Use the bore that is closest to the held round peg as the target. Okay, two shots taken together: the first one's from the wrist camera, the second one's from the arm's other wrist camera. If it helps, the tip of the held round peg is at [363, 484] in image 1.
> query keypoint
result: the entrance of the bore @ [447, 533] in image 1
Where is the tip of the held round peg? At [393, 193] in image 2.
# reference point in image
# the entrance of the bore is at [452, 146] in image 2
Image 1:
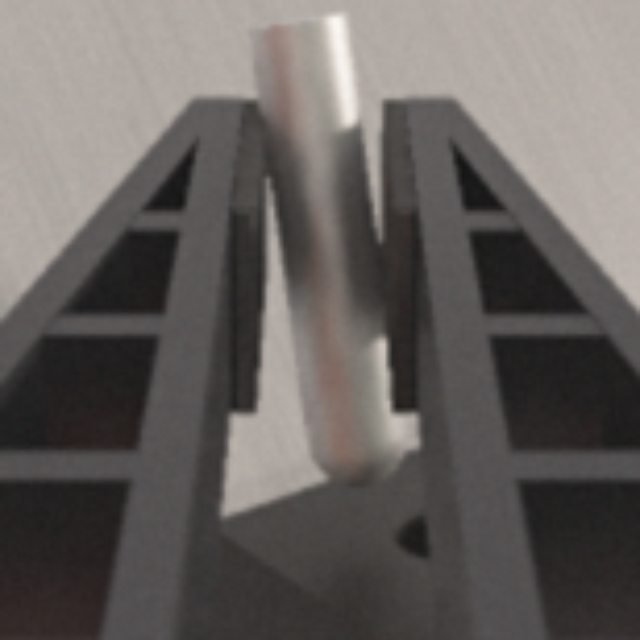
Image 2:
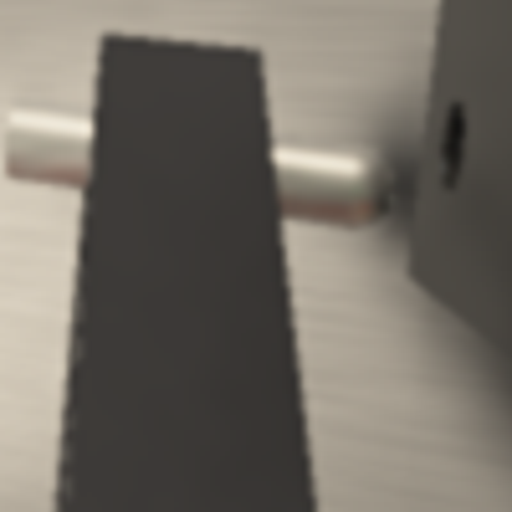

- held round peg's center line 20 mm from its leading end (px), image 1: [320, 187]
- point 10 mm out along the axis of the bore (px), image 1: [448, 392]
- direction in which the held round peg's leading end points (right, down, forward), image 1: [0.14, 0.99, -0.08]
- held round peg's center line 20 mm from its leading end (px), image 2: [150, 158]
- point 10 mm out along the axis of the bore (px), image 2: [325, 134]
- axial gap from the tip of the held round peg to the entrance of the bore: 3.4 mm
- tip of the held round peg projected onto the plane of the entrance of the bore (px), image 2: [436, 197]
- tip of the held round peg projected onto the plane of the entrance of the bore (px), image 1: [363, 532]
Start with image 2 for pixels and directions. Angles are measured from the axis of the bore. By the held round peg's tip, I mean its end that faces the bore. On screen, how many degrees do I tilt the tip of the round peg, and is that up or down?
2°, up
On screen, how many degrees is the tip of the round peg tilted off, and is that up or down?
2°, down
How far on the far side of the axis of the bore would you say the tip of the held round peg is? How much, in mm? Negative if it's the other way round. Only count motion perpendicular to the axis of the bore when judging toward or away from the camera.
3.8
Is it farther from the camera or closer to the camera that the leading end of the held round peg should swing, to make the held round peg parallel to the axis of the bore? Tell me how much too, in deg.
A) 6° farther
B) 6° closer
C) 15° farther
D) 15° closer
C
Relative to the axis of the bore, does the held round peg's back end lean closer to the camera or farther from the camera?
farther
